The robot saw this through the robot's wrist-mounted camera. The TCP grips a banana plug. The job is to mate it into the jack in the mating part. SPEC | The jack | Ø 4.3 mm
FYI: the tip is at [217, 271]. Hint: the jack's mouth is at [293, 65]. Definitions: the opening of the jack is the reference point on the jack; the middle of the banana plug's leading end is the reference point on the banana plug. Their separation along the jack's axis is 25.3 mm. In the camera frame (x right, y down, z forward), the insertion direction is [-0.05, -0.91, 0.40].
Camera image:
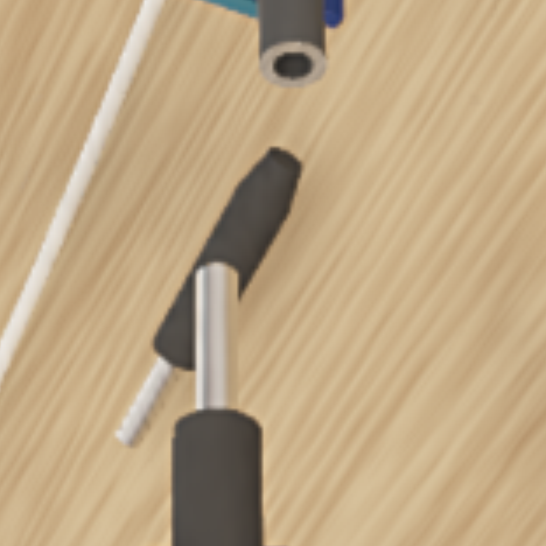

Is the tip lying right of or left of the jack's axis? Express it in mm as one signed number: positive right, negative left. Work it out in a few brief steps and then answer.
Tip at [217, 271], jack at [293, 65]
Gap along the axis ≈ 25.3 mm
Pushed straight in, it lands at [212, 63]
Its miss has a component of 80.6 px left
Scale that way ≈ 9.79 px/mm
Offset = 80.6 / 9.79 = 8.2 mm
=> -8.2
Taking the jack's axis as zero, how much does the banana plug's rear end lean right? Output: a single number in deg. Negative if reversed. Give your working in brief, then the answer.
Tip at [217, 271]
20 mm back along its center line: [217, 450]
If it were straight, that would be at [221, 451]
The difference has a component of 3.5 px left
At about 10.76 px/mm, that's 3.5 / 10.76 = 0.3 mm
Its rear end leans asin(0.3 / 20) = 1° that way, so its tip points right
=> -1
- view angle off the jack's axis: 50 degrees
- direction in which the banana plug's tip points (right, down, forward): [-0.03, -0.91, 0.41]
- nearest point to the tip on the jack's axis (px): [301, 272]
